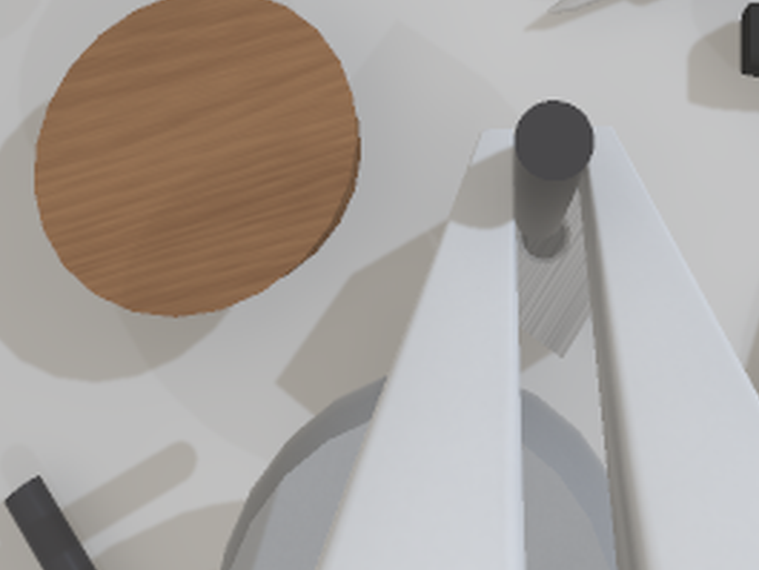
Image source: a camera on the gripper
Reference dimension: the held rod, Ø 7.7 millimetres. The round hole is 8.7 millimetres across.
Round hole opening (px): [543, 235]
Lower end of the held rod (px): [538, 214]
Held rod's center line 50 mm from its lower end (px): [550, 157]
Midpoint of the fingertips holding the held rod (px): [546, 152]
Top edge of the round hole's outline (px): [543, 212]
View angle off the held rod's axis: 7 deg
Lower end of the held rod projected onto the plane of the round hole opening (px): [543, 227]
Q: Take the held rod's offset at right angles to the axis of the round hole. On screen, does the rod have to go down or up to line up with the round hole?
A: Down
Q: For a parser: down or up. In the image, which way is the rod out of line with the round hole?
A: up
